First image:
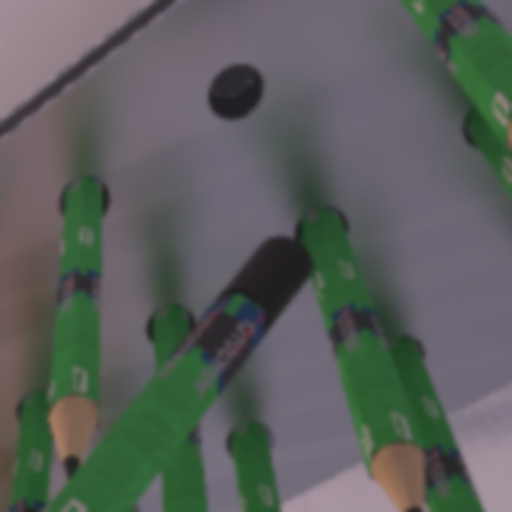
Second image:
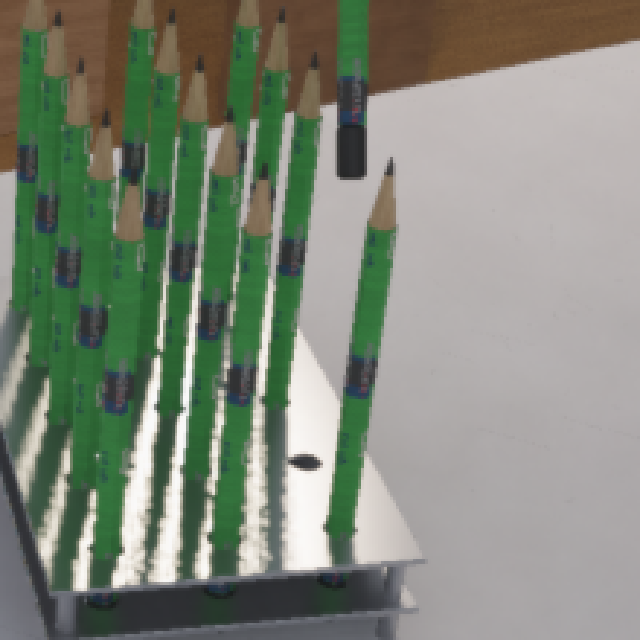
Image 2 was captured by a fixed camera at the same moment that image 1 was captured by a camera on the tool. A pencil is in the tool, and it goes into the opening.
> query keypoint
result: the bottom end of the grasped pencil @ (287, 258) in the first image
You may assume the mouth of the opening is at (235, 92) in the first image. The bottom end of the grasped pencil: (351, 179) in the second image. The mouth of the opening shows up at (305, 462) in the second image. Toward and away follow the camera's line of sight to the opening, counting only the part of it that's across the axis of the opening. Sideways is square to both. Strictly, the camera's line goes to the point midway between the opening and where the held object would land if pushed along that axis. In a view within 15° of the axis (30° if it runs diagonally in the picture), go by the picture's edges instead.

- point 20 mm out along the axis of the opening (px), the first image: (244, 125)
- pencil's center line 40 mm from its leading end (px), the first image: (131, 454)
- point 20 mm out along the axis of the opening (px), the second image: (313, 400)
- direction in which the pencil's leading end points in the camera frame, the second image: [-0.02, 1.00, -0.03]
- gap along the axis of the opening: 86.2 mm
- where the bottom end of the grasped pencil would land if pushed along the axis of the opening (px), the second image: (313, 465)
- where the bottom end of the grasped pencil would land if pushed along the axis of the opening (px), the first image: (239, 77)

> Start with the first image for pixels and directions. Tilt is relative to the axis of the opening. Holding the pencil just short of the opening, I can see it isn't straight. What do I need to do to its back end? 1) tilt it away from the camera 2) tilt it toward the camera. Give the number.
2

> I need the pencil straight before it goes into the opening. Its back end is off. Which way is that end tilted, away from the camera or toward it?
Away from the camera.

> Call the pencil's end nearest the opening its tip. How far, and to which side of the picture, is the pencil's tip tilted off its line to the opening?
31° to the right

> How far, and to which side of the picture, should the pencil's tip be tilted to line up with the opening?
31° to the left

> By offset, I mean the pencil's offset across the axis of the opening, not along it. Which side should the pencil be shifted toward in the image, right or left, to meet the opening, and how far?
Left, 1.1 mm

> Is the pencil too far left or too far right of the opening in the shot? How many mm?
Right, 1.1 mm

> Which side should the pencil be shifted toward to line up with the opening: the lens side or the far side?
the far side

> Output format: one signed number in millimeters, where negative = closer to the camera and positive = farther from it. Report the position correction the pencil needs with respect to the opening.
2.2

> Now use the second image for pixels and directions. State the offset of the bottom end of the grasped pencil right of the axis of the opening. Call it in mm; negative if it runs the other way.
+2.3
